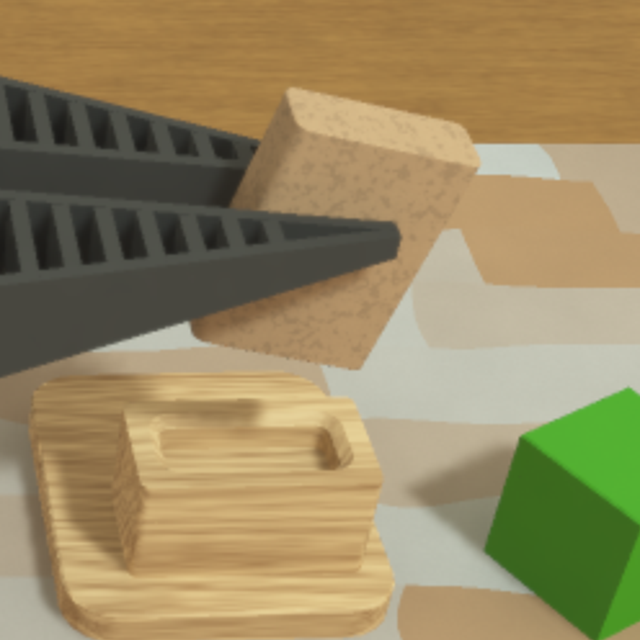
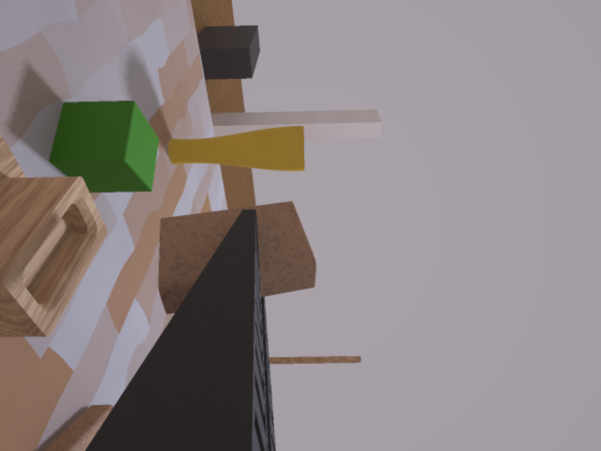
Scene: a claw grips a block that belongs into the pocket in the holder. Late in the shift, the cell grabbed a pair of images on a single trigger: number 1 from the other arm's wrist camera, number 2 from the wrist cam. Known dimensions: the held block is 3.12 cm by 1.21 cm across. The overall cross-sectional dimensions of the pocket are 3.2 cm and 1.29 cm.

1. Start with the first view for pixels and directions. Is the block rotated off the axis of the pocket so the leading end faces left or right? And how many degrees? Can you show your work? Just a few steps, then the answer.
Leading end at (272, 334)
30 mm back along its center line: (347, 193)
If it were straight, that would be at (301, 184)
The difference has a component of 47.7 px right
At about 6.43 px/mm, that's 47.7 / 6.43 = 7.4 mm
Its back end leans asin(7.4 / 30) = 14° that way, so its leading end points left
Final answer: Left, 14°

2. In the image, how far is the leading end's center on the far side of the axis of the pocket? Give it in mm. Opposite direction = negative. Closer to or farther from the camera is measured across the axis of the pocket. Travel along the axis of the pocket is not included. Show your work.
The first view: leading end at (272, 334), pocket at (250, 441)
The second view: leading end at (163, 263), pocket at (65, 250)
Let g be the gap along the axis, d the offset away from the first view's camera, and s the offset to the right in the first view
s ≈ 0.3 mm
In the first view it looks 18.6 mm out along the axis: 0.78 g + 0.63 d = 18.6
In the second view it looks 25.0 mm out along the axis: 0.85 g - 0.24 d + 0.48 s = 25.0
Solving: g = 27.8 mm, d = -5.0 mm
Final answer: -5.0
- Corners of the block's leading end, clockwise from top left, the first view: (181, 295), (348, 327), (364, 373), (192, 341)
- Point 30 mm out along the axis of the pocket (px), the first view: (275, 308)
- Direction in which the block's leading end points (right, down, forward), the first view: [-0.25, 0.71, 0.66]
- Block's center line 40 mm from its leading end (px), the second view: (293, 243)
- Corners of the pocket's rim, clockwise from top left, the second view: (80, 200), (95, 230), (49, 308), (25, 277)
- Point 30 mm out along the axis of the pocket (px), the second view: (167, 248)
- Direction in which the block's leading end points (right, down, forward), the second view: [-0.97, 0.14, -0.20]
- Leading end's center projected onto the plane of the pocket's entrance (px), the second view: (70, 264)
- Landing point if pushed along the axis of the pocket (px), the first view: (248, 458)

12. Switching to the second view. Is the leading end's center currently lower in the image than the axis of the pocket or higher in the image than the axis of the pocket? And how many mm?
Lower, 4.3 mm
